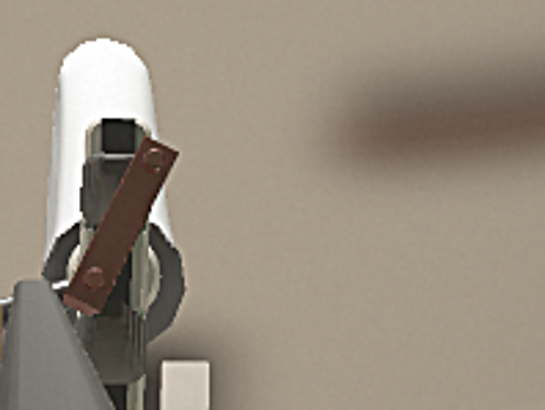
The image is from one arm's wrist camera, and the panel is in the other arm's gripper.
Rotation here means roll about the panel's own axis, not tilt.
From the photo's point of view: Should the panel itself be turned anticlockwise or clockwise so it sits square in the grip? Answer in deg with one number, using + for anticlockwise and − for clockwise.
24
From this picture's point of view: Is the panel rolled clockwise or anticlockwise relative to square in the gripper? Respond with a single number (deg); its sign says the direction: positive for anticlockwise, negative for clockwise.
-24
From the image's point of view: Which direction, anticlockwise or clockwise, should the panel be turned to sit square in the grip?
anticlockwise
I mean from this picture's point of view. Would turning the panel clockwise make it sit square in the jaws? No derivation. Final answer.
no
